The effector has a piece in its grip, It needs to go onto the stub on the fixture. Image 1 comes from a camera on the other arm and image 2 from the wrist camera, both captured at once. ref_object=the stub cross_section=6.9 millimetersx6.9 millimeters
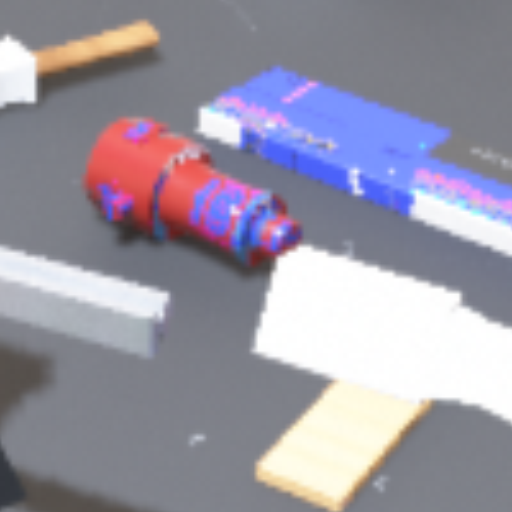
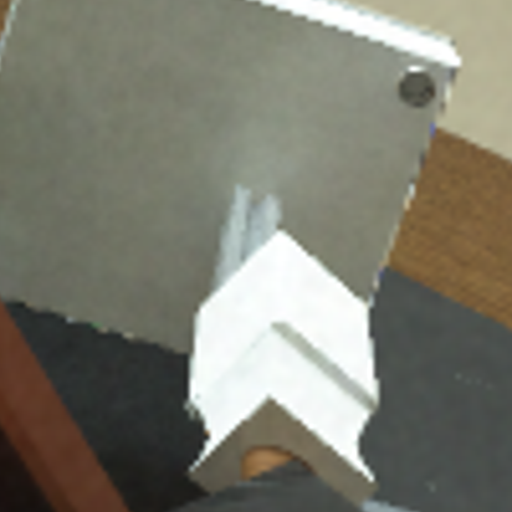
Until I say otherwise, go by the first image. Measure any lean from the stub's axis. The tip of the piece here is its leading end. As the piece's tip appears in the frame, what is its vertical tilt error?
Tip tilted up
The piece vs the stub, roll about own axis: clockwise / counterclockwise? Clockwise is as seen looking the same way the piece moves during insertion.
clockwise
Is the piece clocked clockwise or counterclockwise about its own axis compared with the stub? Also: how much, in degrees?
25 degrees clockwise
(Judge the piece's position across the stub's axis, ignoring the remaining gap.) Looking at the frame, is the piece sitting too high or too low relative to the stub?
Too high
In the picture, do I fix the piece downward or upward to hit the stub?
Fix it downward in the picture.
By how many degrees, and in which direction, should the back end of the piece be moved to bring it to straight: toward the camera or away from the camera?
5°, toward the camera
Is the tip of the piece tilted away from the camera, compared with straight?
No
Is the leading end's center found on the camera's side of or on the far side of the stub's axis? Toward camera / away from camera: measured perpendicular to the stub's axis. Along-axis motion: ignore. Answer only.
camera's side
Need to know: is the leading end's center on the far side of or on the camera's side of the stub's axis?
camera's side
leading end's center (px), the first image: (277, 298)
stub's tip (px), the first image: (160, 326)
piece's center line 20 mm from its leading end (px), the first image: (413, 341)
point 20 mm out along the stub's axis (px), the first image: (289, 362)
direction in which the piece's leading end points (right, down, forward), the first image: [-0.92, -0.30, 0.25]
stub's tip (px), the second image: (238, 316)
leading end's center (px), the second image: (282, 311)
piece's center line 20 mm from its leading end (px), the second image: (282, 389)
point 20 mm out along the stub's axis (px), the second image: (231, 373)
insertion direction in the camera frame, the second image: [-0.10, -0.38, 0.92]
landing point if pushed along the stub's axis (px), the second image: (283, 269)
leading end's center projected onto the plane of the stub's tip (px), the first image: (172, 270)
